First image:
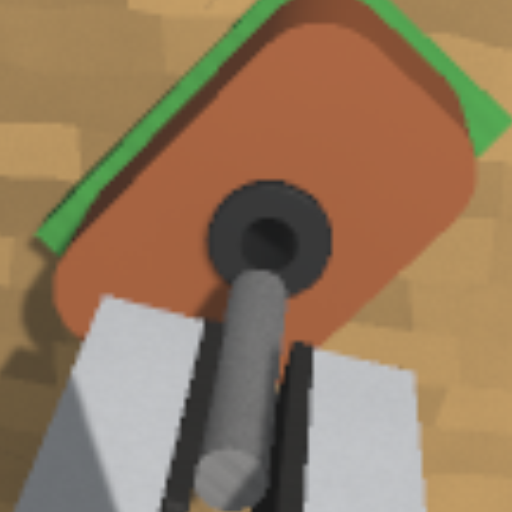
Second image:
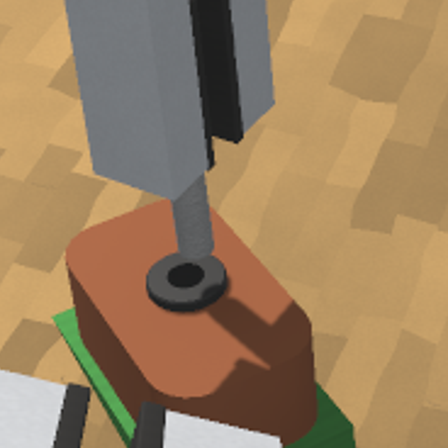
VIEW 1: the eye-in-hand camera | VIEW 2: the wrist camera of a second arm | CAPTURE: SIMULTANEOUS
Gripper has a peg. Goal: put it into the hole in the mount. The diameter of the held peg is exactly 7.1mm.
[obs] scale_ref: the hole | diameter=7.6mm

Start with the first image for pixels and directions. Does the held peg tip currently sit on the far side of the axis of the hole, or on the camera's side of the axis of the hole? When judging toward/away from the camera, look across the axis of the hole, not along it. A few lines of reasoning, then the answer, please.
The first image: leading end at (258,295), hole at (269,245)
The second image: leading end at (196,247), hole at (185,275)
Let g be the gap along the axis, d the offset away from the first image's camera, and s the offset to the right in the first image
s ≈ -0.3 mm
In the first image it looks 6.5 mm out along the axis: 0.39 g + 0.92 d = 6.5
In the second image it looks 5.0 mm out along the axis: 0.77 g - 0.36 d + 0.53 s = 5.0
Solving: g = 8.3 mm, d = 3.5 mm
=> far side
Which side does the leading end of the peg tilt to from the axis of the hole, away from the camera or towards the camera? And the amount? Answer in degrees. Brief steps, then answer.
Leading end at (258,295)
30 mm back along its center line: (240,411)
If it were straight, that would be at (239,415)
The difference has a component of 3.6 px towards the camera
At about 8.29 px/mm, that's 3.6 / 8.29 = 0.4 mm
Its rear end leans asin(0.4 / 30) = 1° that way, so its leading end points away from the camera
=> away, 1°
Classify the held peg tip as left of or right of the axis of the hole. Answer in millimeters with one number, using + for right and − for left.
-0.3
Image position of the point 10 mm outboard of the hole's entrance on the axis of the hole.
(264,276)
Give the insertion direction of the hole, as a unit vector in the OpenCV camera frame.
[0.00, -0.24, 0.97]
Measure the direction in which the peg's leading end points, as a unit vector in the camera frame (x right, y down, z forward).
[0.00, -0.23, 0.97]
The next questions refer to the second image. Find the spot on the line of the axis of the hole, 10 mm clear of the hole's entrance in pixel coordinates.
(180,236)
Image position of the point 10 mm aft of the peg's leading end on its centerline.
(190,206)
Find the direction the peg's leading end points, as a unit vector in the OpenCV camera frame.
[0.10, 0.84, 0.53]
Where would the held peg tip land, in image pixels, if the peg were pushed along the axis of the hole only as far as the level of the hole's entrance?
(200,280)
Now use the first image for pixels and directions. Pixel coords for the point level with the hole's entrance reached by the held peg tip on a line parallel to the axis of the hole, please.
(262,269)
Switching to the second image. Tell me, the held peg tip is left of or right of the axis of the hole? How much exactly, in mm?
right, 2.7 mm
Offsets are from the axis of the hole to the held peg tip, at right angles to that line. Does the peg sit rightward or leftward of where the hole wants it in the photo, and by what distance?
Rightward, 2.7 mm
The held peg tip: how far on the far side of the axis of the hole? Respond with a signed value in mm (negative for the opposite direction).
-2.2
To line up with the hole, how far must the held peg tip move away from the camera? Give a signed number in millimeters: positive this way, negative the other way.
+2.2
